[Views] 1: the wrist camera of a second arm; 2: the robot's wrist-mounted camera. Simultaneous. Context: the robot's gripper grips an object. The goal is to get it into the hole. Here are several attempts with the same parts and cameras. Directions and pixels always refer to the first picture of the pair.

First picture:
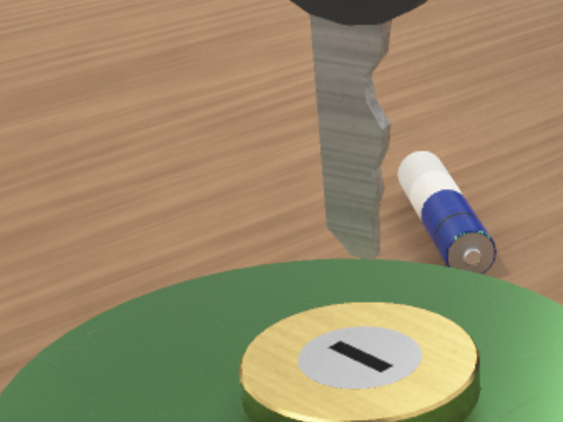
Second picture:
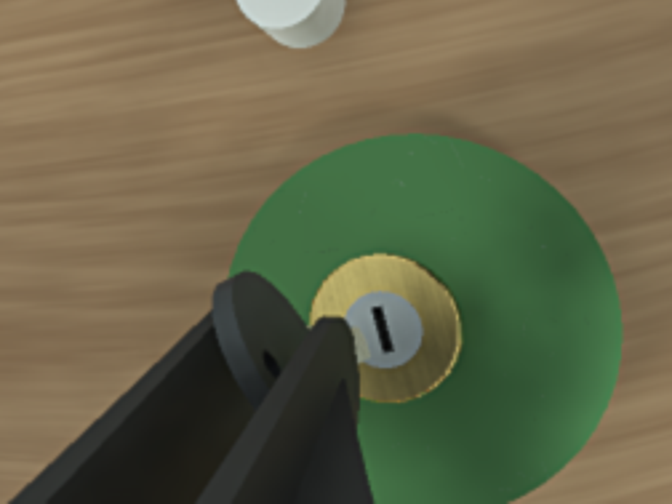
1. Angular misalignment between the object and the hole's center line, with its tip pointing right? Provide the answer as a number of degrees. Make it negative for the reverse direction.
0

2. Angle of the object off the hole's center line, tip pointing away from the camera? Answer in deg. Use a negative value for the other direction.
0

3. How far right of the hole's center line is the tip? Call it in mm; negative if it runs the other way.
1.4
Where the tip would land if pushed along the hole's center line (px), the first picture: (372, 353)

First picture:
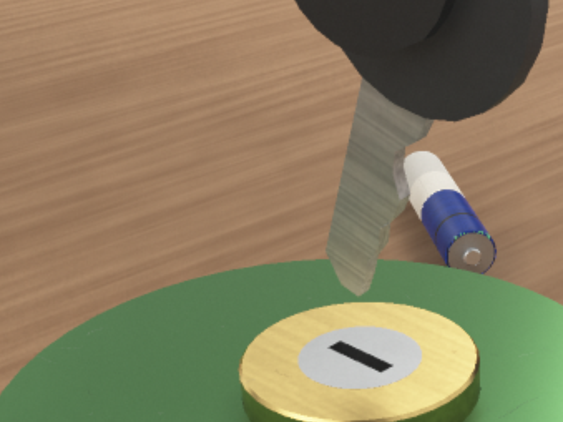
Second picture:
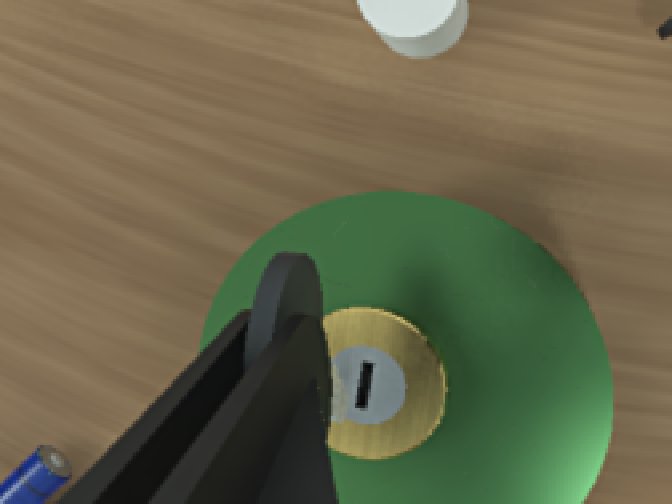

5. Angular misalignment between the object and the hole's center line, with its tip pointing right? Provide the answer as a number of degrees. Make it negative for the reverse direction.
-13

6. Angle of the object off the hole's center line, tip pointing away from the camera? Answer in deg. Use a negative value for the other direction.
15

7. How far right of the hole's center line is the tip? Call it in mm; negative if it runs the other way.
-0.1
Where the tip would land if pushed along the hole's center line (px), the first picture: (359, 347)

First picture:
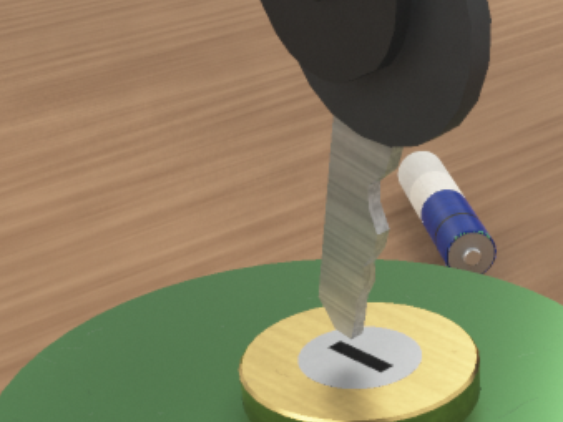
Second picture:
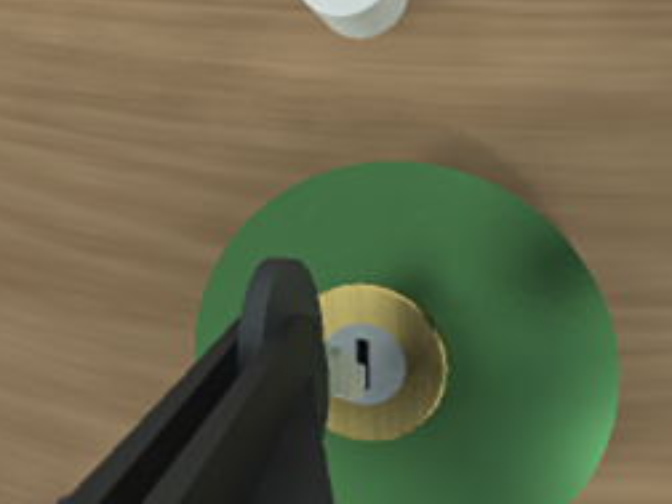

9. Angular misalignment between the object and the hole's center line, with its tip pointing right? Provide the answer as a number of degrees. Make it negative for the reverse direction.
-8

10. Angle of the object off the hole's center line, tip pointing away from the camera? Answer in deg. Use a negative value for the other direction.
8

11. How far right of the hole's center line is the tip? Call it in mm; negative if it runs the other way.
-1.1
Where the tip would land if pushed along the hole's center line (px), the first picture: (350, 353)
